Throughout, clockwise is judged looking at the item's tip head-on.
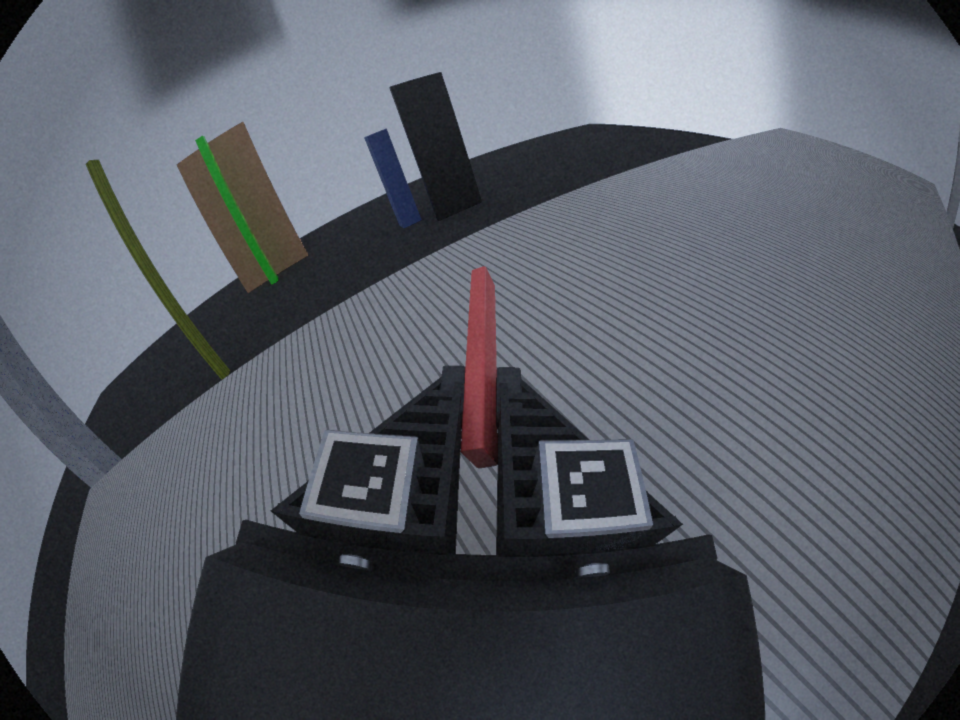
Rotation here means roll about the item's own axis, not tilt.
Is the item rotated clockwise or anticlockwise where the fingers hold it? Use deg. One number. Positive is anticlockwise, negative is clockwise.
-23

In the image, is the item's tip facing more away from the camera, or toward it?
away
